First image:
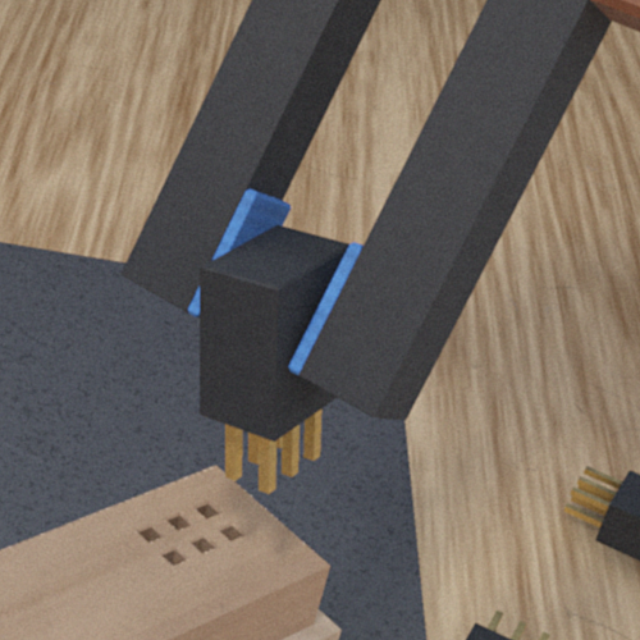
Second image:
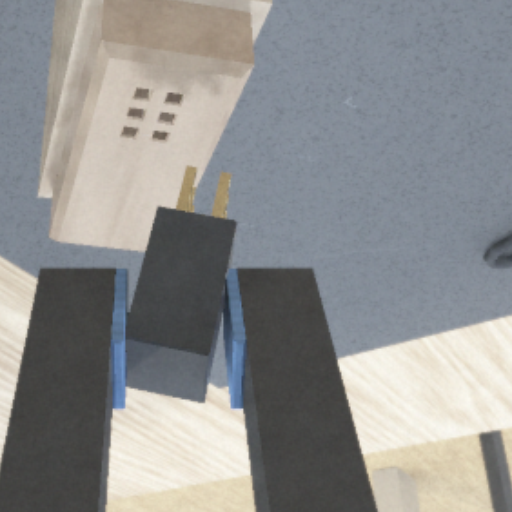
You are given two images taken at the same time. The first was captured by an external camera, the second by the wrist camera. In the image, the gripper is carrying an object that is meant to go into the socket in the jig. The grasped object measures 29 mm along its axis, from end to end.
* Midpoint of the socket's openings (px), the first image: x=191, y=532
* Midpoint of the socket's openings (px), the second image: x=151, y=116
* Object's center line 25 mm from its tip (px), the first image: x=276, y=288
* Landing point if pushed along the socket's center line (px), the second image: x=204, y=109
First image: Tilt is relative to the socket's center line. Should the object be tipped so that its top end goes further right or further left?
right
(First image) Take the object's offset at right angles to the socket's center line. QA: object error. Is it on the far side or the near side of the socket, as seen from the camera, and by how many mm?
Near side, 2 mm
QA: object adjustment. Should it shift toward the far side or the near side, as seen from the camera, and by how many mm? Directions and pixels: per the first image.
Far side, 2 mm
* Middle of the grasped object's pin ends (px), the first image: x=273, y=466
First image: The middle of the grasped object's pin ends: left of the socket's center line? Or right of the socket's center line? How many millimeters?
Right, 8 mm
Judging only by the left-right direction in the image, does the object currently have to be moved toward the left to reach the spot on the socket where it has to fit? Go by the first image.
Yes
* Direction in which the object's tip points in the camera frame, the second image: [0.22, -0.79, 0.58]
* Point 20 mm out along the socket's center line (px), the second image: x=150, y=222
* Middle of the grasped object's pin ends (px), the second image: x=207, y=191
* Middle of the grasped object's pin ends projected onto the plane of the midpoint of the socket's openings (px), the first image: x=250, y=558
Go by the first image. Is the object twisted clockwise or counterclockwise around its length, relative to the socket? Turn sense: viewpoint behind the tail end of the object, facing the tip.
Counterclockwise
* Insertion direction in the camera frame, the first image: [-0.12, 0.83, 0.54]
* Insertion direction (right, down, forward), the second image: [0.00, -0.81, 0.58]
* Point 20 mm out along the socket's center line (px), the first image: x=217, y=414
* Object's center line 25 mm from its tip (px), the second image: x=172, y=342
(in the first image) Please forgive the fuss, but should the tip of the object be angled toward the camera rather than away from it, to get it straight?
No
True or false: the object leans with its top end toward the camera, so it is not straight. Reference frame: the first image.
False
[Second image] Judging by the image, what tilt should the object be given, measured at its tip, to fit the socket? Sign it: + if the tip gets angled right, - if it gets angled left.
-12°
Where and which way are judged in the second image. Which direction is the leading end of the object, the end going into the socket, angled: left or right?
right
